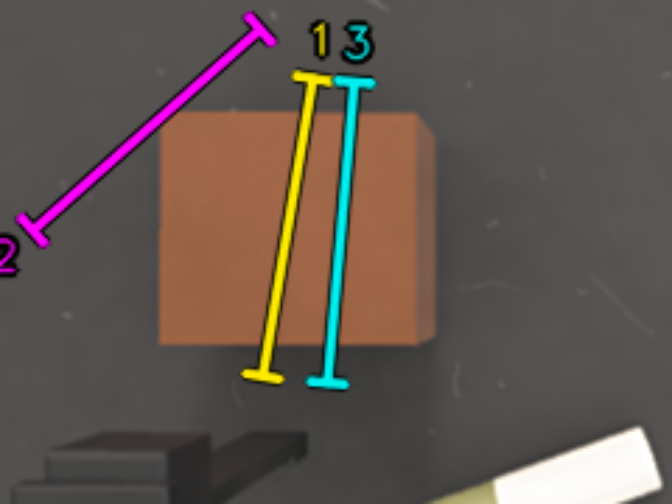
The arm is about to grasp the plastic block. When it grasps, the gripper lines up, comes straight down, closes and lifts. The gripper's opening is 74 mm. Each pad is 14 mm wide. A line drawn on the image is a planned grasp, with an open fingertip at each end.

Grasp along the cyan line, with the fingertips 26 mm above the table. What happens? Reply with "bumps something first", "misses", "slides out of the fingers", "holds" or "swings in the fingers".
holds
